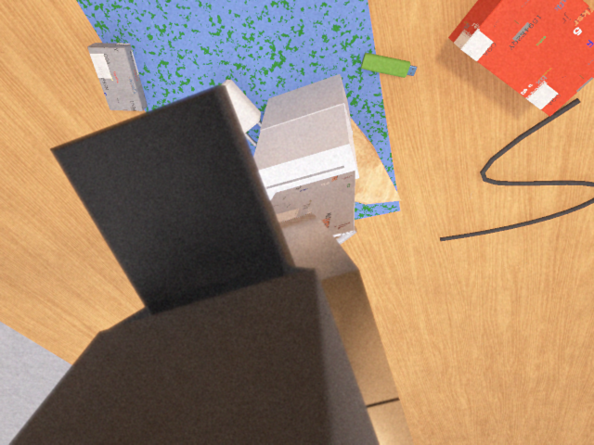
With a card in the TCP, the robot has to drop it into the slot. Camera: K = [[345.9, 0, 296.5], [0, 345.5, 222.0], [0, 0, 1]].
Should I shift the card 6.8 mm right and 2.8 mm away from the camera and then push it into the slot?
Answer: Not yet. That move goes the wrong way. Swing the card's back end 7° right and 16° away from the camera, pivoting on its tip. Move the card 6.8 mm left and 2.8 mm away from the camera. Then guide it straight in.
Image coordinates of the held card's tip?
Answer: [314, 182]
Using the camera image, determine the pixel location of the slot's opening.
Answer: [304, 177]
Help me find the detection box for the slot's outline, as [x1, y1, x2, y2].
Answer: [265, 165, 344, 189]
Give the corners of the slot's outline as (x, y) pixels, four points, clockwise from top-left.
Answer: [265, 186], [343, 165], [344, 168], [267, 189]
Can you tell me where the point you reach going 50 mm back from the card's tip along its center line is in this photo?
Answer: [303, 212]
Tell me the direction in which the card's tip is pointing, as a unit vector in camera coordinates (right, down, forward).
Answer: [0.16, -0.42, 0.90]
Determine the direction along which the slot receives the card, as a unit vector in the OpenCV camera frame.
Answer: [0.04, -0.66, 0.75]
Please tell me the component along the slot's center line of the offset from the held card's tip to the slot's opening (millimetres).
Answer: 9.1 mm
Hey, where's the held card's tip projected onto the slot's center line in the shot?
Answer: [303, 185]
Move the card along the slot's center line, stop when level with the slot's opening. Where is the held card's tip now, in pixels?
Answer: [314, 174]
